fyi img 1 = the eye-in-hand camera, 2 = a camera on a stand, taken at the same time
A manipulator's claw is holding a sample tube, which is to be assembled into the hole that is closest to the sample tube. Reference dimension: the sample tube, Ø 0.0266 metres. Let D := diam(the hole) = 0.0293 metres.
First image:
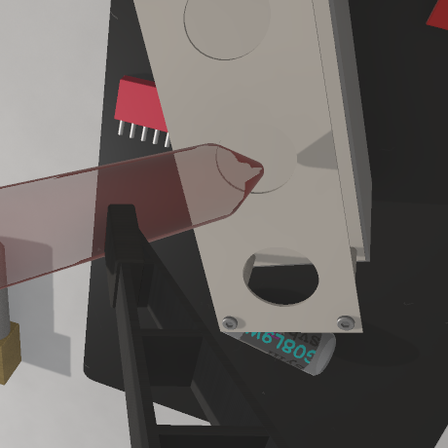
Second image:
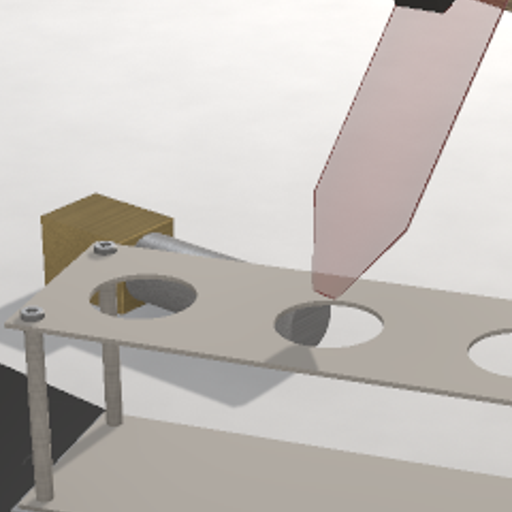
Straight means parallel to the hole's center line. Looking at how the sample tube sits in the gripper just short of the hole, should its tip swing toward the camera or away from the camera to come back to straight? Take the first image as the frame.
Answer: Its tip should swing 2° toward the camera.
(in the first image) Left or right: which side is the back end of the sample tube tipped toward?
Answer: Left
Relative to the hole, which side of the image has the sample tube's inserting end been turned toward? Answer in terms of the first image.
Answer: Right
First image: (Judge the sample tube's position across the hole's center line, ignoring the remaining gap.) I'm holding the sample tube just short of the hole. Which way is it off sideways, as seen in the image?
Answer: Right.
